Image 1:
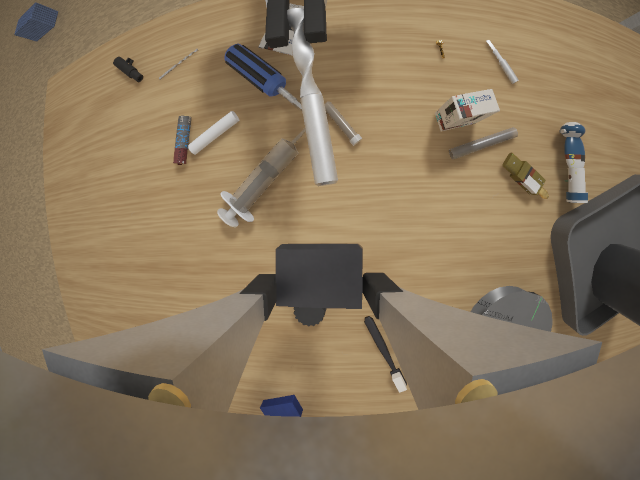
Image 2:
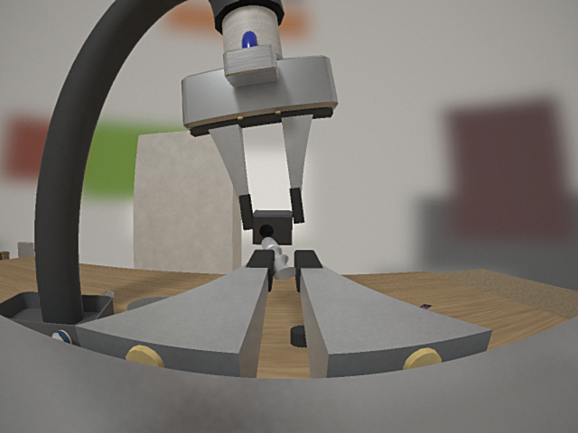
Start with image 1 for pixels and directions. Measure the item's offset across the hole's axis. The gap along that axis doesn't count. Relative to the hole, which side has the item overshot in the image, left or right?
Left
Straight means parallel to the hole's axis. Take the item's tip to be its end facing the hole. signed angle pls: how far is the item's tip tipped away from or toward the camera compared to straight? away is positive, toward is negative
+7.6°
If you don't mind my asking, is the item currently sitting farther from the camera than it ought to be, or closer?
farther
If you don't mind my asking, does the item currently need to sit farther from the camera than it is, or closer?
closer
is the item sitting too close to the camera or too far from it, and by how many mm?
too far from the camera, 4 mm
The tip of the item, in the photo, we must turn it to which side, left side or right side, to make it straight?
left
